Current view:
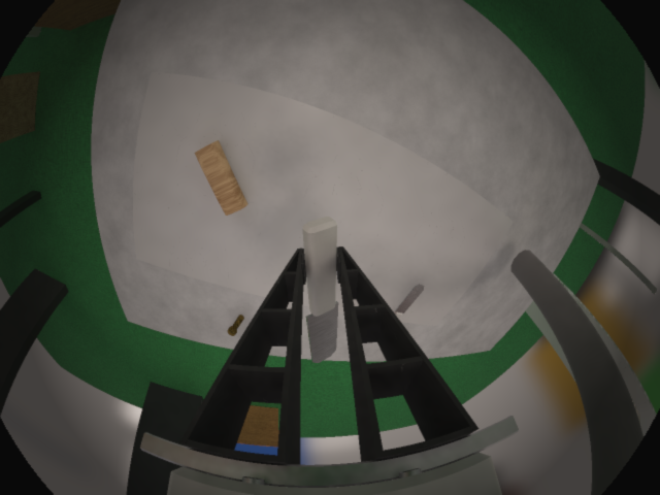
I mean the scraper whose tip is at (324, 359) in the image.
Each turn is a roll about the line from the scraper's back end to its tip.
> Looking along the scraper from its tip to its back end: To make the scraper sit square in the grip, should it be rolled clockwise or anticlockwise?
anticlockwise
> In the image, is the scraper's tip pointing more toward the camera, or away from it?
away
